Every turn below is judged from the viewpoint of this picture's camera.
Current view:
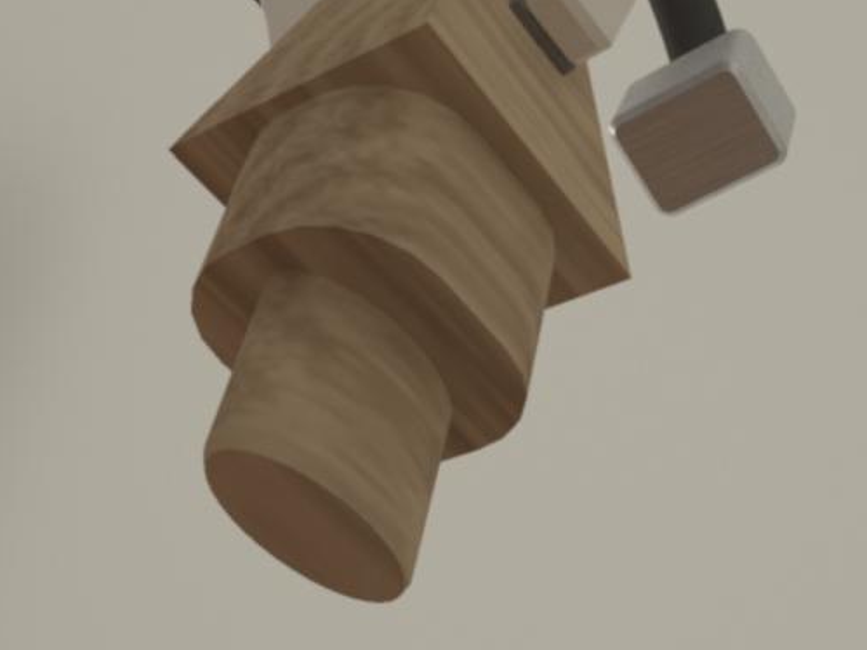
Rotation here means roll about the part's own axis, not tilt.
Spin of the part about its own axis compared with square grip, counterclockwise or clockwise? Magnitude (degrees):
2.0° clockwise
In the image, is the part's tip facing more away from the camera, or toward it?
toward
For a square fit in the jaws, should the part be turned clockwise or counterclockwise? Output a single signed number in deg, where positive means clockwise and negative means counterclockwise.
-2.0
